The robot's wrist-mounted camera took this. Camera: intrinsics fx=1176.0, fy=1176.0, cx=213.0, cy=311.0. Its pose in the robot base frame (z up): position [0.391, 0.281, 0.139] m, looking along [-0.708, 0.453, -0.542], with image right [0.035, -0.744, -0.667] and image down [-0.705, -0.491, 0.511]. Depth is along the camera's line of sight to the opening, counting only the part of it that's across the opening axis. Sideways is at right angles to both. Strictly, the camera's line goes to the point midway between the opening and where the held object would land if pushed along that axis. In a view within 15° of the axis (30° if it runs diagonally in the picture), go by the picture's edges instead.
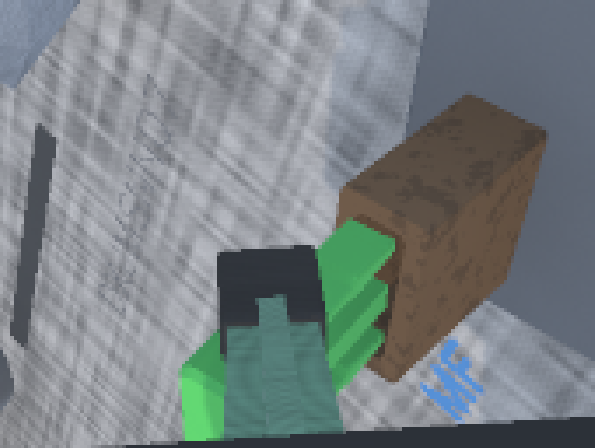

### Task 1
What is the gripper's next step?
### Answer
Tilt the held buckle's rear end 6° toward the top of the picture, pivoting on its tip. Move the held buckle 1 mm toward the bottom of the picture and 2 mm to the far side. Then slide it straight in.
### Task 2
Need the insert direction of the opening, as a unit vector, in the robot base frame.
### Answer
[0.00, 0.00, -1.00]
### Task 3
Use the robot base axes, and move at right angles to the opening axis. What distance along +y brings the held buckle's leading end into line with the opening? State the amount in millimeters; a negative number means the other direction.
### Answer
0
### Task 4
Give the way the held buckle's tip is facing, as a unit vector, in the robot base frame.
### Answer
[0.08, 0.08, -0.99]
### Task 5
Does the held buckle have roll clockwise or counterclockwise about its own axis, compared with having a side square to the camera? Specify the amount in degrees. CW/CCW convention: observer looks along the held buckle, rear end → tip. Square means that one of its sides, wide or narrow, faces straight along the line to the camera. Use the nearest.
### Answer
24° counterclockwise
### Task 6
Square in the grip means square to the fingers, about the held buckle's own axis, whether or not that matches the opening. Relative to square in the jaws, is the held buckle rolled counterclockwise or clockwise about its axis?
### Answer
clockwise
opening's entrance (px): (369, 289)
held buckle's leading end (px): (366, 282)
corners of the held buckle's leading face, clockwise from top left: (348, 217), (395, 240), (383, 343), (340, 320)
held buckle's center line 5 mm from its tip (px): (346, 304)
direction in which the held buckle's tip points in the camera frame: [0.61, -0.60, 0.52]
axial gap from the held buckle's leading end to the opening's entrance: 1 mm
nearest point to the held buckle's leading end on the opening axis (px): (364, 293)
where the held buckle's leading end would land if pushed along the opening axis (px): (371, 278)
